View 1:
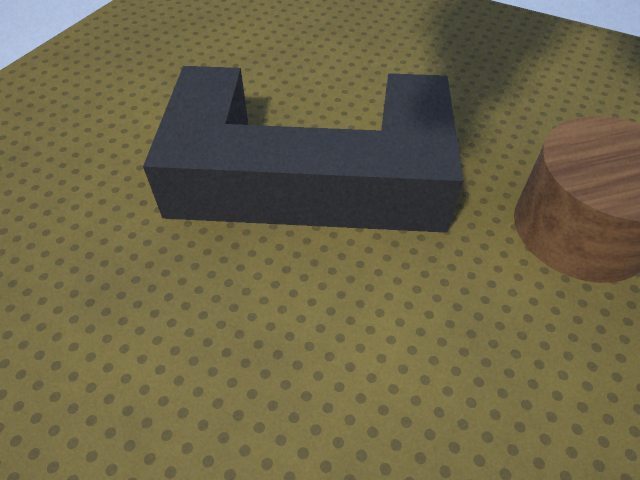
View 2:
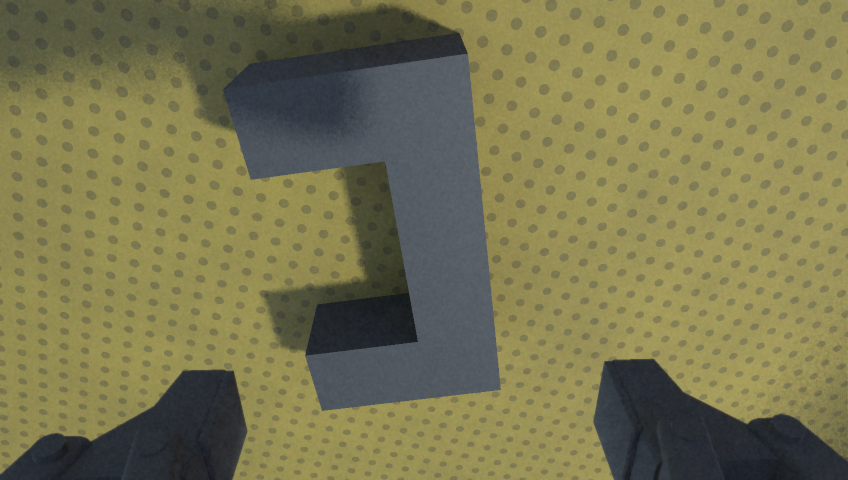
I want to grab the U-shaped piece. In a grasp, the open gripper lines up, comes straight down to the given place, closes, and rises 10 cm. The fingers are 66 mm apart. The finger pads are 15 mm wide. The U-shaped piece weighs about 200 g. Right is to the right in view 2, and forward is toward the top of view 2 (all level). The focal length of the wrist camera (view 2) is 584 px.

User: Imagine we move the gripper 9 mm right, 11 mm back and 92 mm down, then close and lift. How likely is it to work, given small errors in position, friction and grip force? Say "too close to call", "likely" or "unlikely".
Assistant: unlikely
